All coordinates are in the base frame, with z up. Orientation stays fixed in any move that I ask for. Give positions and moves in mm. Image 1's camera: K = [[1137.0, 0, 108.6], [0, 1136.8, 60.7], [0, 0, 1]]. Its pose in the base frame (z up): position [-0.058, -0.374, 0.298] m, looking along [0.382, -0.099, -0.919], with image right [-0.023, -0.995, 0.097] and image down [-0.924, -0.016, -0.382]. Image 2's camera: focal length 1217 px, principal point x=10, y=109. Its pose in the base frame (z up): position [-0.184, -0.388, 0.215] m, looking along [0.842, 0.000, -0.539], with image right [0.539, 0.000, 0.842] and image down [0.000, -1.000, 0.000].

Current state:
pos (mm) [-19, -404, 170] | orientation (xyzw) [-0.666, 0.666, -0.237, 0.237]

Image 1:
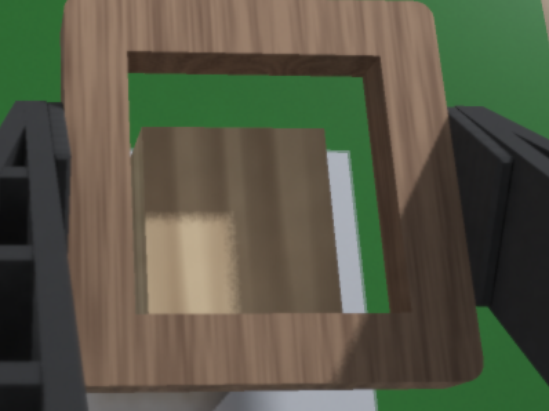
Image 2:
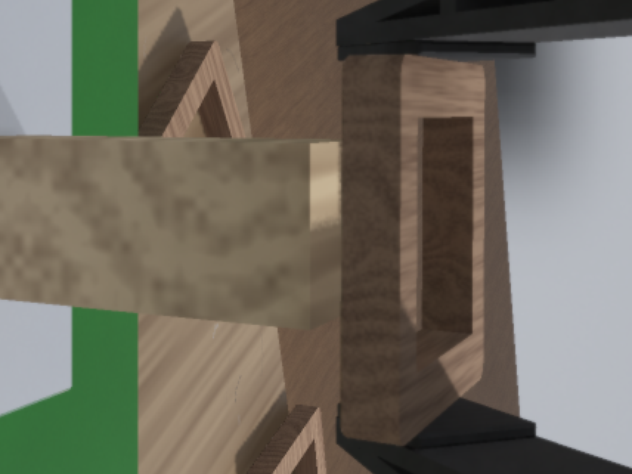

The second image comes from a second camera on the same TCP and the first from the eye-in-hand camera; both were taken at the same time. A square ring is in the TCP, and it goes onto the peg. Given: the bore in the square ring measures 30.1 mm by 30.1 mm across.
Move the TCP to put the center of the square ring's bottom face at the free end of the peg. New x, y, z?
[-20, -404, 163]
